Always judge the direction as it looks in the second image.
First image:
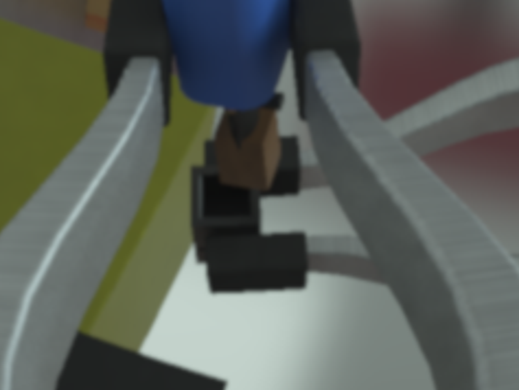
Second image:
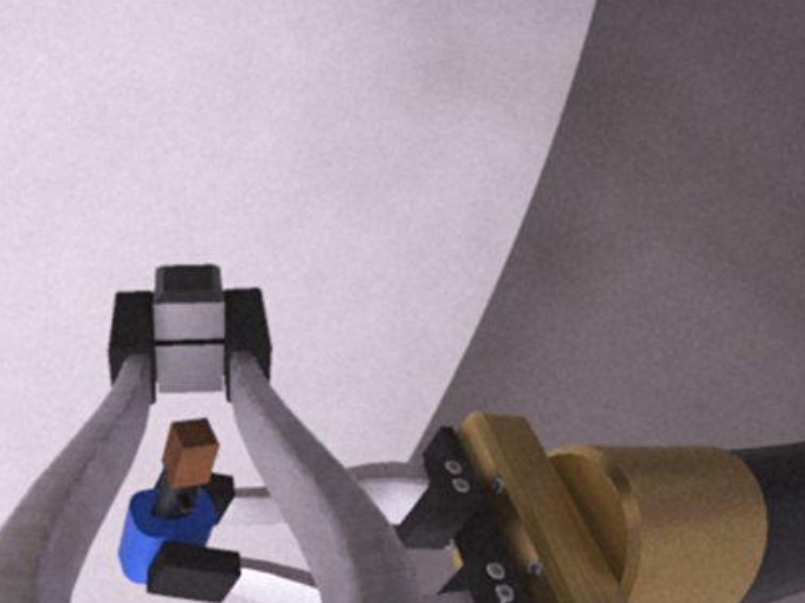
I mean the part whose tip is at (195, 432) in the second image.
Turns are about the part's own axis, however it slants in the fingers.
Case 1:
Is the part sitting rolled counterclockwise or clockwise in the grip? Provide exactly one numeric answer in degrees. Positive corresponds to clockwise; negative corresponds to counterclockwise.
-18

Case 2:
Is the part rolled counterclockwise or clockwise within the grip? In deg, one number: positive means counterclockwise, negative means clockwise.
18
